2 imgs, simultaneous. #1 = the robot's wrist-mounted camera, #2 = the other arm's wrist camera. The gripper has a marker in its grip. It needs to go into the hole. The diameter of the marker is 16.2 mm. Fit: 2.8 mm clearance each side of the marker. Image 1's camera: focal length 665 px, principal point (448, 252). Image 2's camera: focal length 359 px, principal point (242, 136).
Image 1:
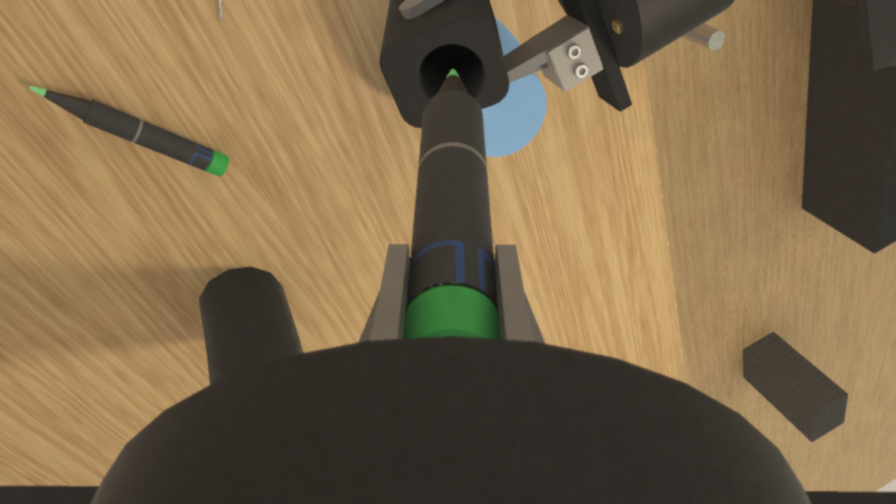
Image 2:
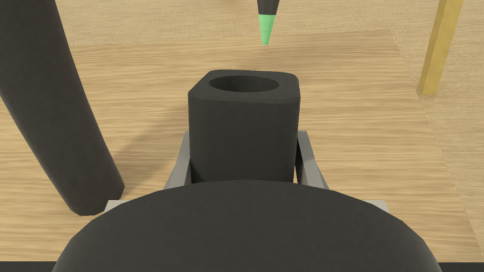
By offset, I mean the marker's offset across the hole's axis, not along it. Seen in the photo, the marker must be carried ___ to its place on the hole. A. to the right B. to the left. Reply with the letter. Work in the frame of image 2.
B
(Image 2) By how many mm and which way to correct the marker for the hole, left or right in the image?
5.9 mm left
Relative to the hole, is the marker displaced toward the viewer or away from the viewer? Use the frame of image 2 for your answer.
Toward the viewer
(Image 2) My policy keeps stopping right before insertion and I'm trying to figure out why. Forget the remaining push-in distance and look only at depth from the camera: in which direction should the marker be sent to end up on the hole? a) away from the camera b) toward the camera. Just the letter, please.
a
